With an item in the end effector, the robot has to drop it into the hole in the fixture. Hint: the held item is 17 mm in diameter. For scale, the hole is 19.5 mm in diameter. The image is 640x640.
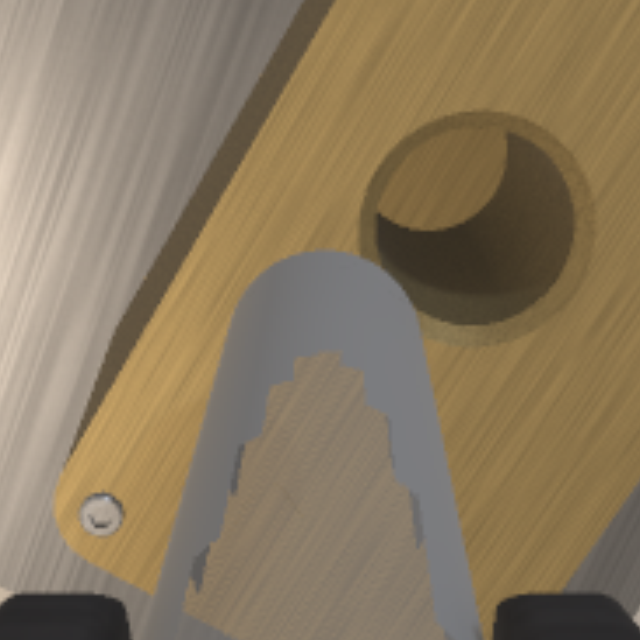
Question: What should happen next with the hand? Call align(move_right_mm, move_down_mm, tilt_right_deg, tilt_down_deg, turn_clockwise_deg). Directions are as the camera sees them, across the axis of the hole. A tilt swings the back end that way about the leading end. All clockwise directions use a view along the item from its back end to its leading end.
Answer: align(15.2, -6.7, 2, 1, 0)
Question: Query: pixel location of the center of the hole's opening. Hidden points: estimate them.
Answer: [477, 232]
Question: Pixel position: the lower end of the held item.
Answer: [324, 343]
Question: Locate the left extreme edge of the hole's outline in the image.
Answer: [376, 232]
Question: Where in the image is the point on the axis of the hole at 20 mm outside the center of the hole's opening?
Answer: [506, 279]
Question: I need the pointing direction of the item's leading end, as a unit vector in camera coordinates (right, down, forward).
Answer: [0.00, -0.33, 0.94]
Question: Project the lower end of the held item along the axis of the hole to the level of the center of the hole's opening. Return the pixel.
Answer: [319, 301]
